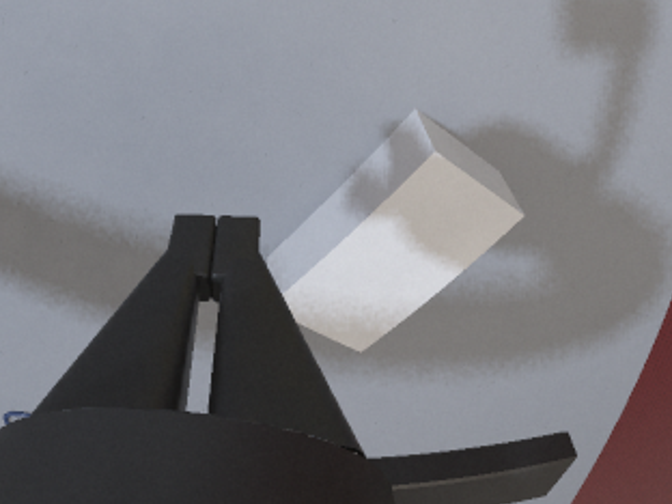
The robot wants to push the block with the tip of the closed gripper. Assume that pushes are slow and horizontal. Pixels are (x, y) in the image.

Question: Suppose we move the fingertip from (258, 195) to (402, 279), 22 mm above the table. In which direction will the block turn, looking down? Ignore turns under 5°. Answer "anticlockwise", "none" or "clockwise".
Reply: anticlockwise
